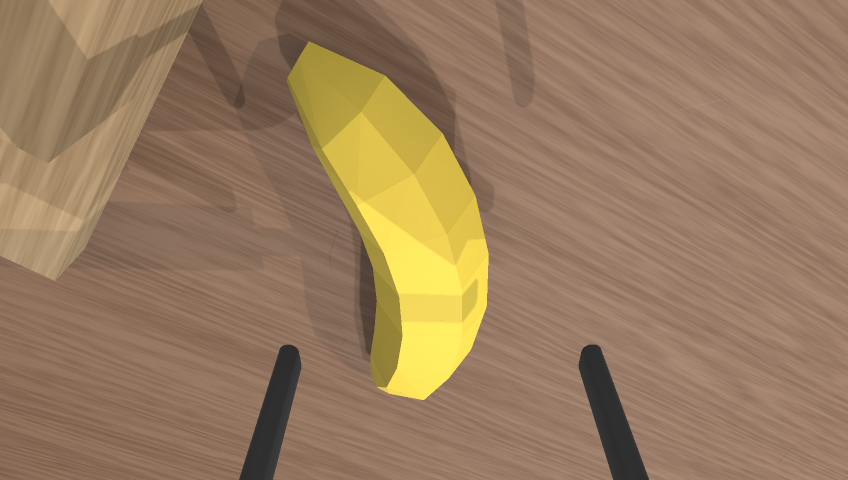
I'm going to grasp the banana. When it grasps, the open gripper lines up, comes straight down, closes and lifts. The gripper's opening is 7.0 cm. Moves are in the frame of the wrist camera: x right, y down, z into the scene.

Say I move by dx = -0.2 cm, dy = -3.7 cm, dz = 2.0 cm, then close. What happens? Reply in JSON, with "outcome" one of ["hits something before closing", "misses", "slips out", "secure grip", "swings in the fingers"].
{"outcome": "secure grip"}

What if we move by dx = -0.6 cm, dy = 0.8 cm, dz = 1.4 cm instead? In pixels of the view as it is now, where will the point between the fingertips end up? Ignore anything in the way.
(416, 374)

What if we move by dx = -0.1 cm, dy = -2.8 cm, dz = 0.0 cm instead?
(435, 245)
